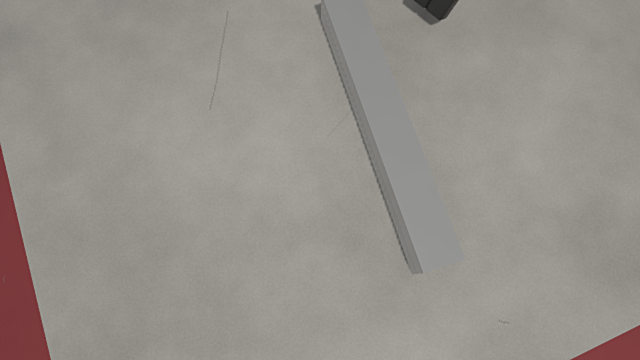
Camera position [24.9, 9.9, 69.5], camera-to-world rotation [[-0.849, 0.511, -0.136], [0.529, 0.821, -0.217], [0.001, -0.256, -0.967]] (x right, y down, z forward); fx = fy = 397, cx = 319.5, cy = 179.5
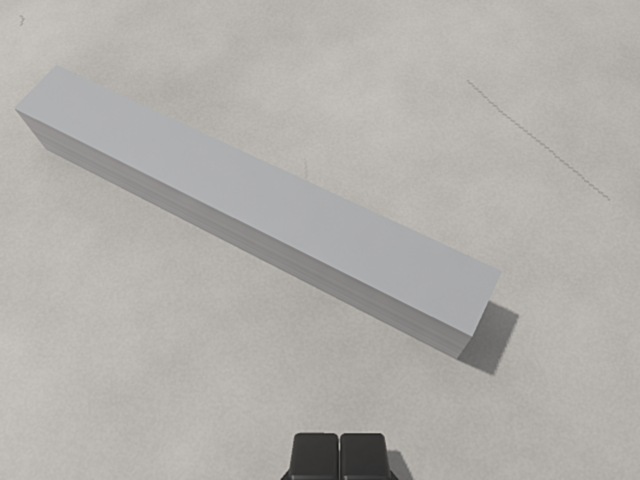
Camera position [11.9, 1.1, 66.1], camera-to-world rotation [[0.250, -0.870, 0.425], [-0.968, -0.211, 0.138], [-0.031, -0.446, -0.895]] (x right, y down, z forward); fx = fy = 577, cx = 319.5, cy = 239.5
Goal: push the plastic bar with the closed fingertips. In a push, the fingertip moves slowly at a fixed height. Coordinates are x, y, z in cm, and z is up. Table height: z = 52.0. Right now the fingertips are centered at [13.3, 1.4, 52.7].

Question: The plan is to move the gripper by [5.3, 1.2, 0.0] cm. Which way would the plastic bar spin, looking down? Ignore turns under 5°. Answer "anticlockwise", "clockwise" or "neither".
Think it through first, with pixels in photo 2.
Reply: The push goes from [339, 451] to [341, 229].
In photo 2, it goes mostly up.
The center of mass is at [242, 201]. Projected to the push's height, it's at [243, 205].
The push's line passes right of the center of mass.
Pushing up, right of the center of mass, turns it counterclockwise.
Answer: anticlockwise
